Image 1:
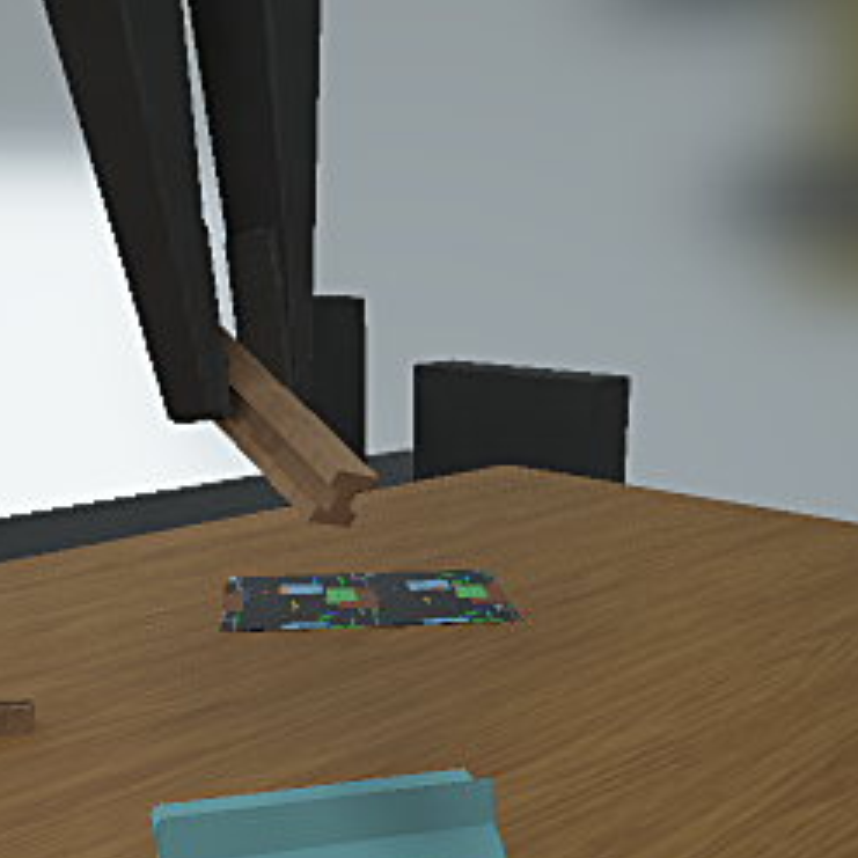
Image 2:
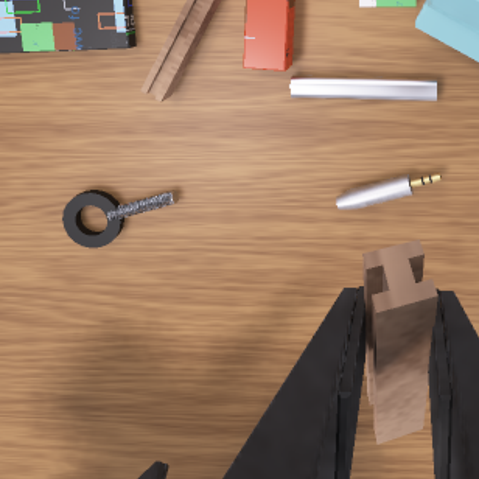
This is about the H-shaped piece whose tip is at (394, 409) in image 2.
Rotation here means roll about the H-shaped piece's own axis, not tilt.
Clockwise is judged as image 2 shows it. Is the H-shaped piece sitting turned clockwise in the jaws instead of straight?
No
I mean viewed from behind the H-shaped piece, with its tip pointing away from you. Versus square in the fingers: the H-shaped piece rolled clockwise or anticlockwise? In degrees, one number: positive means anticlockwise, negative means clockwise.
17
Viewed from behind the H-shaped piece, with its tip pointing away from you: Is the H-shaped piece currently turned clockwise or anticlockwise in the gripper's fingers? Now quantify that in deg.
17° anticlockwise
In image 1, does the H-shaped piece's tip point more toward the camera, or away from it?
Toward
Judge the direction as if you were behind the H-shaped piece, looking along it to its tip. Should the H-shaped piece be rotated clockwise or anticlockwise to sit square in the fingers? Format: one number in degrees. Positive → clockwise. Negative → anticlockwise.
17
